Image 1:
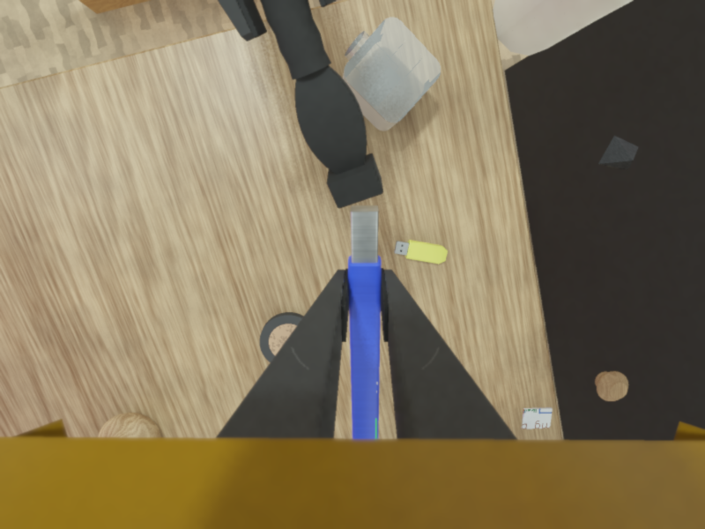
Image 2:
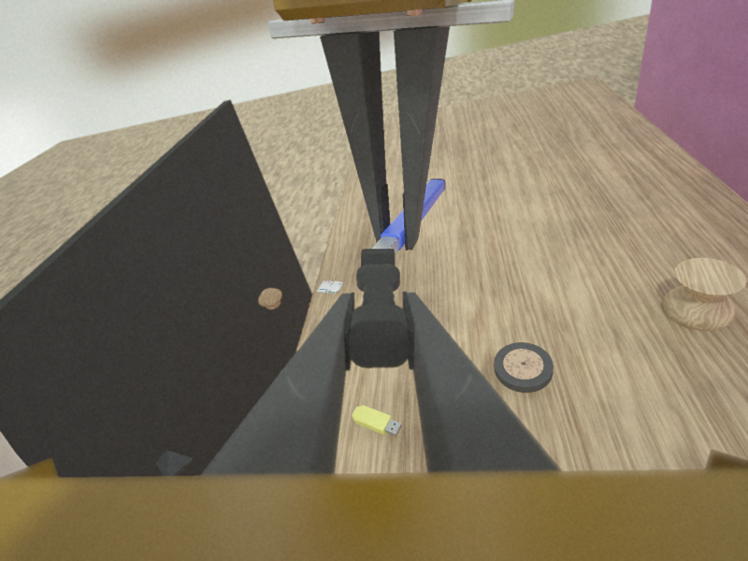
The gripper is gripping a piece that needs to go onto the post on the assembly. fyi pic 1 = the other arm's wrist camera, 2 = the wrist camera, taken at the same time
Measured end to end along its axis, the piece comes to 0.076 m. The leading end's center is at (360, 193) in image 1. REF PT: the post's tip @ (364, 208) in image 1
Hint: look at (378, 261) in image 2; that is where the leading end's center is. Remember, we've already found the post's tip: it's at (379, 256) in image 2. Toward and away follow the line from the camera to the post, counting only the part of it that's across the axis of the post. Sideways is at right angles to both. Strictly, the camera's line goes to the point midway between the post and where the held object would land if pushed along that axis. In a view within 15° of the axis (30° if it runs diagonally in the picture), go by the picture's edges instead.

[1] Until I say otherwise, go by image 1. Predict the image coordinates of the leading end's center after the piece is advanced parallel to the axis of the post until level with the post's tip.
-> (360, 208)
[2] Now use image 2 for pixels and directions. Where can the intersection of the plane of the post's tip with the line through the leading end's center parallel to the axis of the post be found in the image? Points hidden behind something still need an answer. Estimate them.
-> (381, 257)
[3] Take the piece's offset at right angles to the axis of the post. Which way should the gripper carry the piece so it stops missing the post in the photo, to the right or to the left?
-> It should carry it to the left.
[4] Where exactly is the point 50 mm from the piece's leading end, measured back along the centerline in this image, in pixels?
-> (378, 306)
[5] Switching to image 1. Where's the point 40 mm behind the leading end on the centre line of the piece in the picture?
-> (302, 48)
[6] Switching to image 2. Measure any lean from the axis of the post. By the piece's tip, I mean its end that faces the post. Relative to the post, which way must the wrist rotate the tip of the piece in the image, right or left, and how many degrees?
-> Right, 10 degrees
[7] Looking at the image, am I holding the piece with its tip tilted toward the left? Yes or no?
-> Yes
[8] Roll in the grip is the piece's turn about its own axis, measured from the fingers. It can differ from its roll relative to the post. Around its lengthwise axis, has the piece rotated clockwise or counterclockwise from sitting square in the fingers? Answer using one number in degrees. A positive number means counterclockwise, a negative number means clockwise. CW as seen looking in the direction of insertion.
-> 0
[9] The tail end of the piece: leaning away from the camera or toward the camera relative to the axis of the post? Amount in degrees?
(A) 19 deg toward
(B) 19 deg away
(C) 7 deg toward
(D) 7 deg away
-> A
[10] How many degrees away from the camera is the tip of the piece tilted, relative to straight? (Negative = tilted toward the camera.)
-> 19°
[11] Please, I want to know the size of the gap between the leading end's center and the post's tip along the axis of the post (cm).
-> 0.47 cm
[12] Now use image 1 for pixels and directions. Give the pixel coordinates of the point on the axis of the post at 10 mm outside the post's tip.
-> (364, 175)
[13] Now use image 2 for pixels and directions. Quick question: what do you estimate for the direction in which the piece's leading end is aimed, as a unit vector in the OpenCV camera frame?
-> [0.00, -0.32, 0.95]
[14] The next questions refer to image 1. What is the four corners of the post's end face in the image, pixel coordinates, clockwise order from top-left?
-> (350, 205), (377, 205), (378, 211), (350, 211)
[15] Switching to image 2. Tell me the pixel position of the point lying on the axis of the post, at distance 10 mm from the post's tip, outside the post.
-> (371, 266)
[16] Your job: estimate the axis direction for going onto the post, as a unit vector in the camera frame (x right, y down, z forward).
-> [0.33, -0.44, 0.83]
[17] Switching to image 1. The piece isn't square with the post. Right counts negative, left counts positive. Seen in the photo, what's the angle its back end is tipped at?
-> 20°
